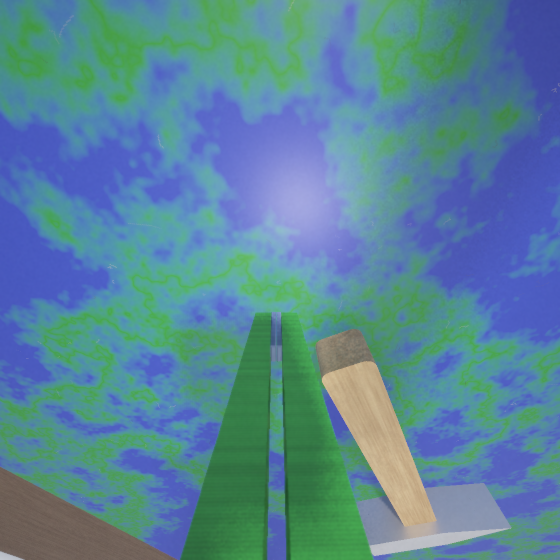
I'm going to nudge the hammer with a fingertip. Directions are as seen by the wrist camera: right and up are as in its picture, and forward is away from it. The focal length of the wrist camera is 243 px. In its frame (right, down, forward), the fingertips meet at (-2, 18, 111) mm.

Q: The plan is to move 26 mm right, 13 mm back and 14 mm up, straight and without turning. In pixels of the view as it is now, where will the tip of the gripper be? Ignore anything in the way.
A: (340, 289)

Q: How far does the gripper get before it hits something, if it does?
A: All the way

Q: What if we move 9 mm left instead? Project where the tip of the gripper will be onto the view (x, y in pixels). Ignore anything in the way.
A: (255, 318)
